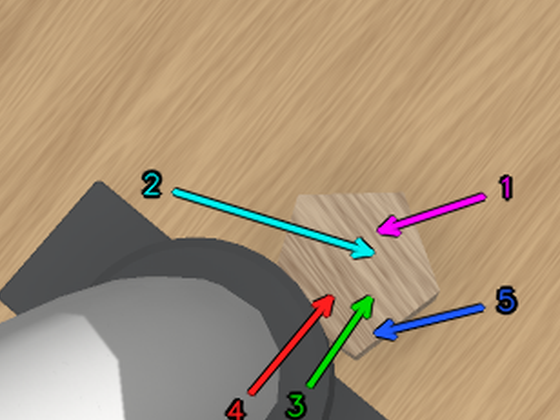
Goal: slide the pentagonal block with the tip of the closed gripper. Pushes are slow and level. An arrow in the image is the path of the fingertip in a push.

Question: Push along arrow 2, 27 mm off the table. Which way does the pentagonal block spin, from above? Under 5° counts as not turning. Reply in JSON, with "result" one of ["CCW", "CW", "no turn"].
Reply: {"result": "CW"}

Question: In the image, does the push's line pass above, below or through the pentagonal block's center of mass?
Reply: Above it

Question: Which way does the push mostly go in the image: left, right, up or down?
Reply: right
